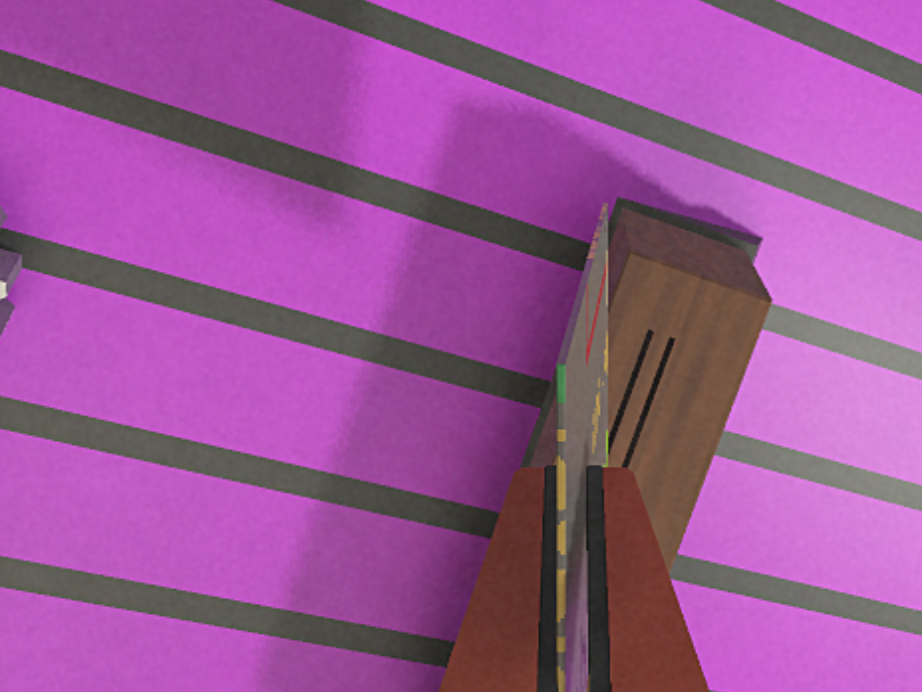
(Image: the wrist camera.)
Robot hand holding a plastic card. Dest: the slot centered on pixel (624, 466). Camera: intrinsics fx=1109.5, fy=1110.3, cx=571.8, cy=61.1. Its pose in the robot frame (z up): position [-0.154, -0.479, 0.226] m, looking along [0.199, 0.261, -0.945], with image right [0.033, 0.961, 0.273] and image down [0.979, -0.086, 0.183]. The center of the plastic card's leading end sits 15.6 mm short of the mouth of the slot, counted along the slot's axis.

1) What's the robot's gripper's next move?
Tilt the plastic card's tail end 4° right, pivoting on its leading end. Roll it 19° clockwise, as seen from its tail end. Shift the plastic card 2.5 mm right and 28.3 mm to the far side. Then slide it straight in.

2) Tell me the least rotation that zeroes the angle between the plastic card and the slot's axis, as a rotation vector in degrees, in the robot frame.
[-4, 2, 0]

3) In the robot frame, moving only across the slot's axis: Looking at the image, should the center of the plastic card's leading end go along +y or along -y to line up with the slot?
+y

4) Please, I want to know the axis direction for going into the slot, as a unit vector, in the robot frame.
[0.12, 0.28, -0.95]

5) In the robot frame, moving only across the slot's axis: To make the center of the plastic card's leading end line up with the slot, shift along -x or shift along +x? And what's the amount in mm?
+x, 28.0 mm
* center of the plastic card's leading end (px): x=605, y=353
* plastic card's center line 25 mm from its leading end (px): x=596, y=405
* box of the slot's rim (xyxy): [577, 342, 673, 588]
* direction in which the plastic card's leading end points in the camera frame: [0.08, -0.06, 0.99]
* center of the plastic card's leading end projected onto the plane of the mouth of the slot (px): x=604, y=325
